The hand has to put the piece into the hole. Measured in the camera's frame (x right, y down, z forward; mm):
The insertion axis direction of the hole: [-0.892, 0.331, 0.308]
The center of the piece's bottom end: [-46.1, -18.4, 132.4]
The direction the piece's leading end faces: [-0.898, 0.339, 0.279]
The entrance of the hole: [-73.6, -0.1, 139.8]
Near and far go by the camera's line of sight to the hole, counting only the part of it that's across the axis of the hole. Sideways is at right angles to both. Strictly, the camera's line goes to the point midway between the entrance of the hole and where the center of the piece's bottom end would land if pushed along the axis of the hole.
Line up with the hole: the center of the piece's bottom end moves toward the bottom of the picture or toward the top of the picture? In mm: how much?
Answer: down, 6.7 mm
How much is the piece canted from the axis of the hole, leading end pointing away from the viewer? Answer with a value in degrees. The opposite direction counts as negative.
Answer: -1.8
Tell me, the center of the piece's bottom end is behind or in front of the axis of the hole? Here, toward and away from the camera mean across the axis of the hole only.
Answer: behind
